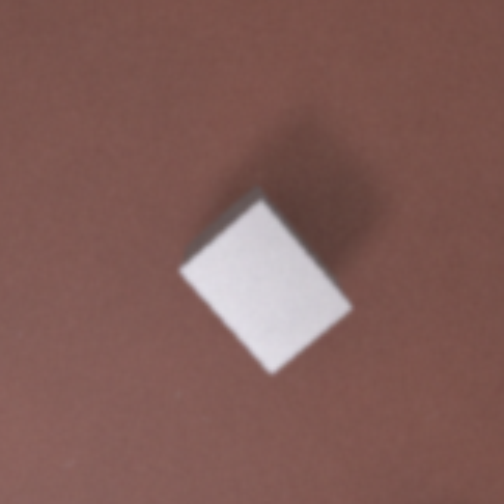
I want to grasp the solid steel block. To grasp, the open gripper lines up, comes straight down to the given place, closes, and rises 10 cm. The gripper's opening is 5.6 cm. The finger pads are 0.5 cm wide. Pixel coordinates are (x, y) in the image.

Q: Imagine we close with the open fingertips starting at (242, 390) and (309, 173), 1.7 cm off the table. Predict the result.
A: It's held firmly, and lifts cleanly.
